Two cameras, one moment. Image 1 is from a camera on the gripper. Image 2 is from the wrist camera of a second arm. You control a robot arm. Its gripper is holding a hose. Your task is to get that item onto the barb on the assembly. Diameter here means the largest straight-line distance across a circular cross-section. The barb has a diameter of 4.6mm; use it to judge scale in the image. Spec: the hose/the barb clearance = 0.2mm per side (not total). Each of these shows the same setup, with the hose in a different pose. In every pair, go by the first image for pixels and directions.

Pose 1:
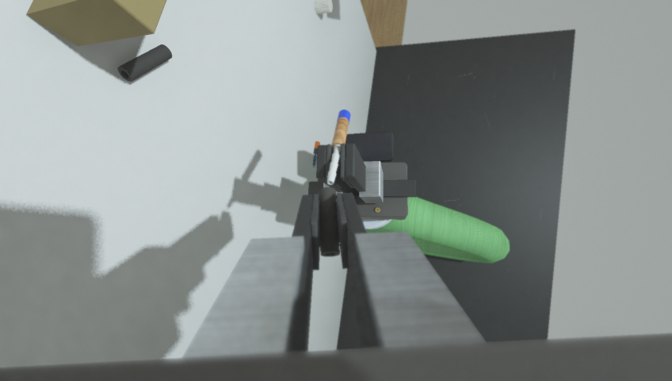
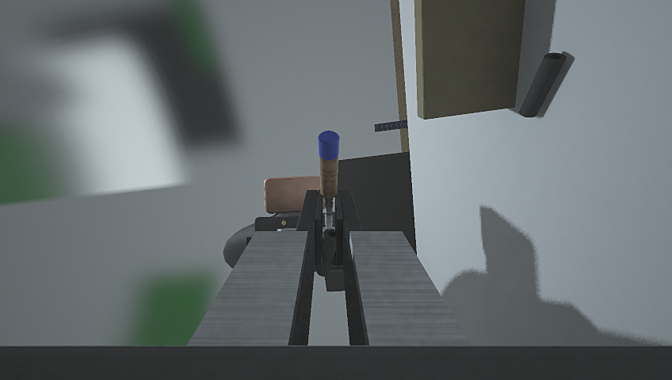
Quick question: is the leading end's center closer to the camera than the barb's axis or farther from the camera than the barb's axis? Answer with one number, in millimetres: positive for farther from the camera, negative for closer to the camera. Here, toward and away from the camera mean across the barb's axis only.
3.0
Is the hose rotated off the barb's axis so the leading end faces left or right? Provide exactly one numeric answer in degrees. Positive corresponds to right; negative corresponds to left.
-13
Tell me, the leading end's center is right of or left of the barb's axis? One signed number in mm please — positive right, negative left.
-0.7
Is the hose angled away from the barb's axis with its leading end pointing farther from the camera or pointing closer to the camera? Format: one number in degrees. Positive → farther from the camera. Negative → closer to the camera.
-9

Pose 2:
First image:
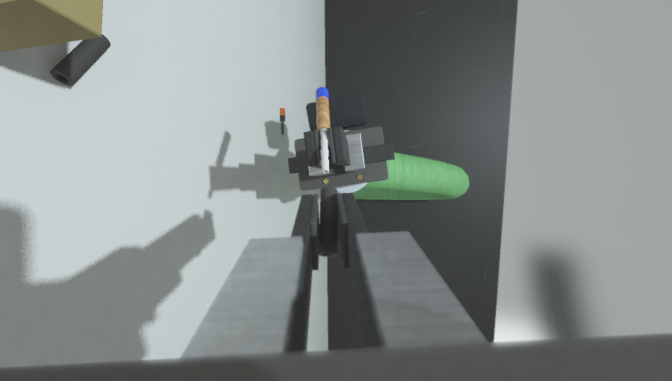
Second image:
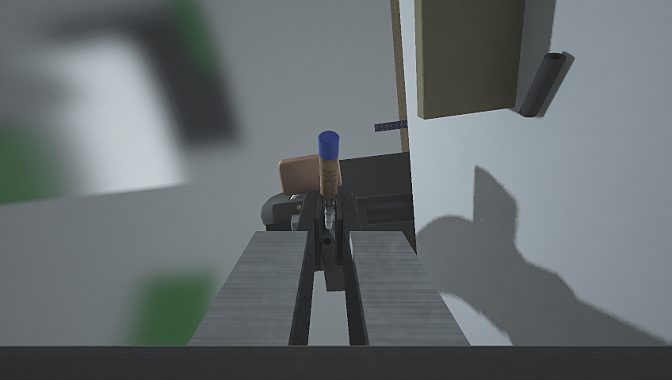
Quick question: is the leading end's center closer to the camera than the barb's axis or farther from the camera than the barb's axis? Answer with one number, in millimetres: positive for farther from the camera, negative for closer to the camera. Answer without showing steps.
3.5
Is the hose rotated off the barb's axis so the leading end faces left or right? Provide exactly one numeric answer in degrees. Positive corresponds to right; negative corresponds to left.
3
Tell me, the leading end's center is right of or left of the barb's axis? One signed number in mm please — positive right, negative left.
1.6
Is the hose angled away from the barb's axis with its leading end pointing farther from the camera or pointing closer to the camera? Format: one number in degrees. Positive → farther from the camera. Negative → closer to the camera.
-1

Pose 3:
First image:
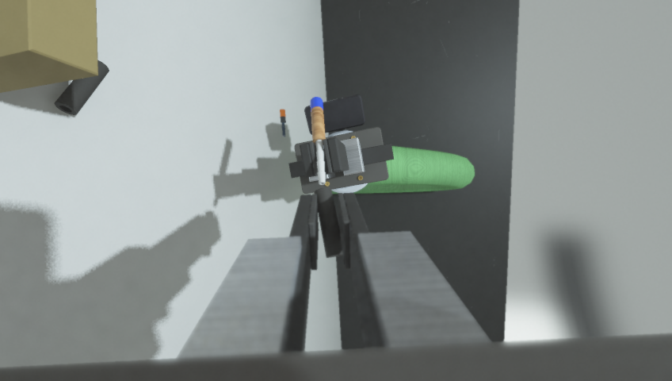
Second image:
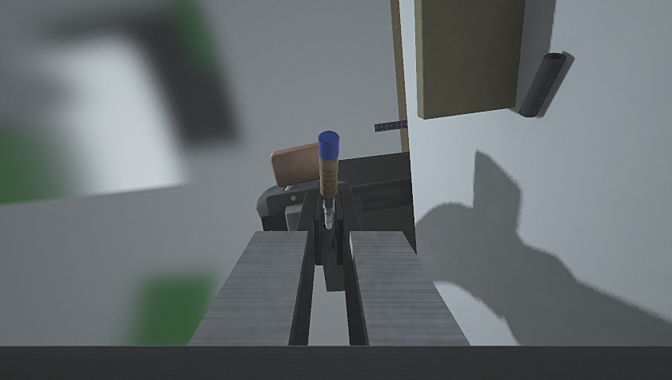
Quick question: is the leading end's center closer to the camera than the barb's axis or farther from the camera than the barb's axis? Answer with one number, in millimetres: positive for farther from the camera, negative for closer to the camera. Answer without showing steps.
-5.1
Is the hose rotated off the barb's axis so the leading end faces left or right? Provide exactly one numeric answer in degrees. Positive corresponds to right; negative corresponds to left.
-7
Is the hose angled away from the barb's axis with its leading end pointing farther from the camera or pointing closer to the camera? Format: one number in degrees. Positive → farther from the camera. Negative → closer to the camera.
-8

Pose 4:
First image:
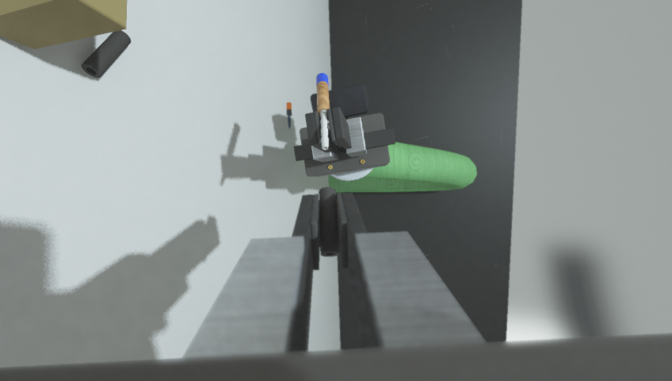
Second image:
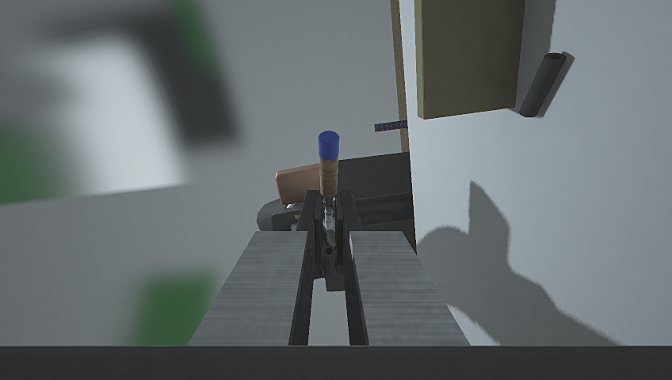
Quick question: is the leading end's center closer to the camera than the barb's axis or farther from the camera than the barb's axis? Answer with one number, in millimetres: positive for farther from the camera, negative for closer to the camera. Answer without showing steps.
0.0
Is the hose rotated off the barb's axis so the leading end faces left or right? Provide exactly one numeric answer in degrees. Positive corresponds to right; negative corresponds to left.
0
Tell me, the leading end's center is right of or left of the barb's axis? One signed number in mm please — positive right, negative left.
0.0
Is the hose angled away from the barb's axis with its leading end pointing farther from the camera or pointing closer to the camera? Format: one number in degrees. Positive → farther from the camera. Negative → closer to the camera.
0
